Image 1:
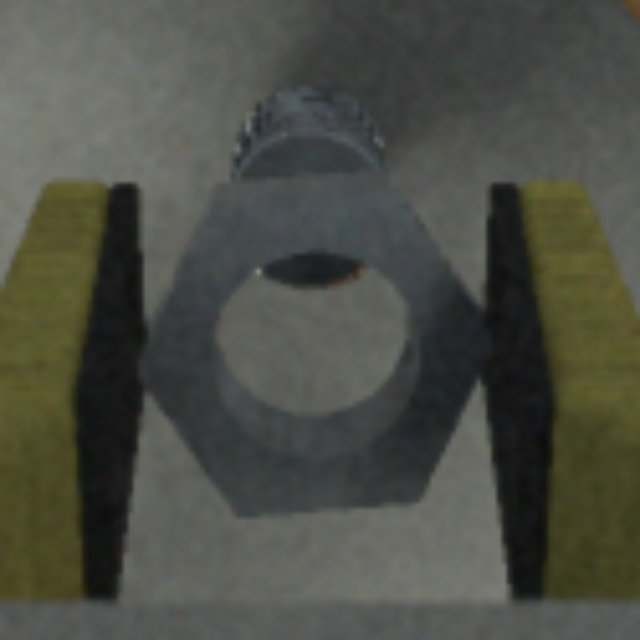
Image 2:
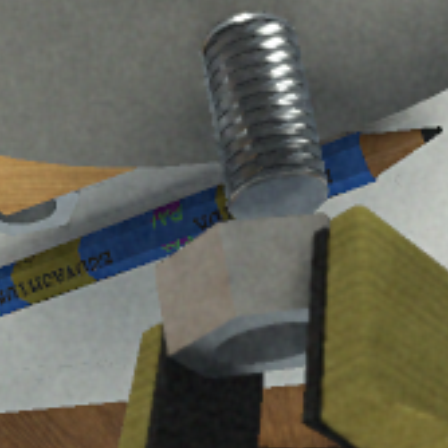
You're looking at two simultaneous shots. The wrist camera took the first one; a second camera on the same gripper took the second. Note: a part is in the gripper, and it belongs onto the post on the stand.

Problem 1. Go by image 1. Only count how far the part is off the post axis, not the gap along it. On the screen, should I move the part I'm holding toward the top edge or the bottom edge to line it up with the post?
top
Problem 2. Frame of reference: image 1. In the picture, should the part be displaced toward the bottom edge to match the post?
No
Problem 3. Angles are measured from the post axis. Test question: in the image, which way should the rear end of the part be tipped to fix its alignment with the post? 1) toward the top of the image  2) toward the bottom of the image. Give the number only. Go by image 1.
2
